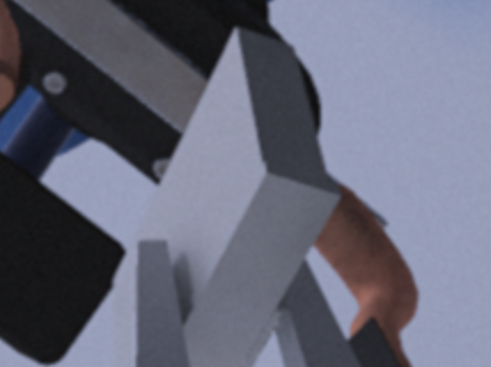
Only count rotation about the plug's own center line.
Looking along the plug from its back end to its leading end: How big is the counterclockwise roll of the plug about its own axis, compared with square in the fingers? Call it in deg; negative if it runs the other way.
-19

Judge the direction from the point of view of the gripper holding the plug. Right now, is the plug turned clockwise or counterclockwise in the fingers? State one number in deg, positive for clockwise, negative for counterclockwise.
19

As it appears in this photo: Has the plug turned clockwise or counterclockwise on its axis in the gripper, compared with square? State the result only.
clockwise
